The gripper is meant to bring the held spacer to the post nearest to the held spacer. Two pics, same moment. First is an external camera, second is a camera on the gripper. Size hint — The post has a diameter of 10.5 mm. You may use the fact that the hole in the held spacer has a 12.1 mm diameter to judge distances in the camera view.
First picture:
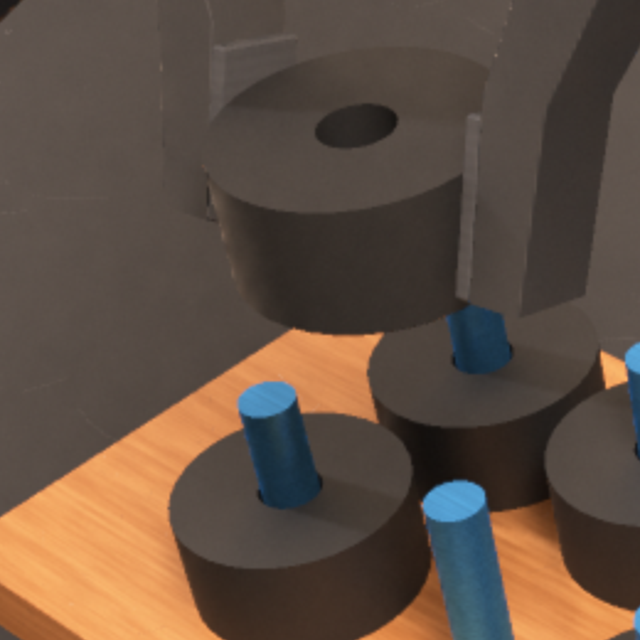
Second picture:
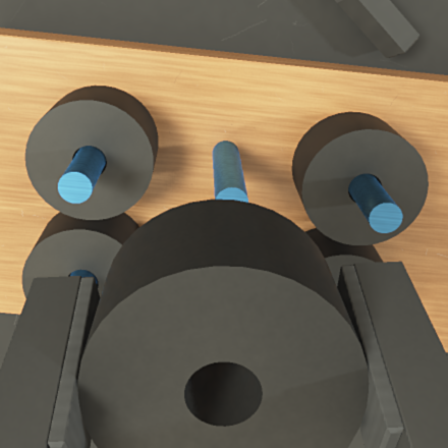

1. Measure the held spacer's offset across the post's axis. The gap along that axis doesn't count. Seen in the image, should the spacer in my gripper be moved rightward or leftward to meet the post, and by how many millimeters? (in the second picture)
Rightward, 5.3 mm
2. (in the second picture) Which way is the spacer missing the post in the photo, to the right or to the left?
It's missing it to the left.
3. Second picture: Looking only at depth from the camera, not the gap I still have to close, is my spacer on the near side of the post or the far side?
It's on the near side.
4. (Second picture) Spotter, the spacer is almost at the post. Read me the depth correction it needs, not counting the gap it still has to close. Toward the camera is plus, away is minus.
-9.1 mm
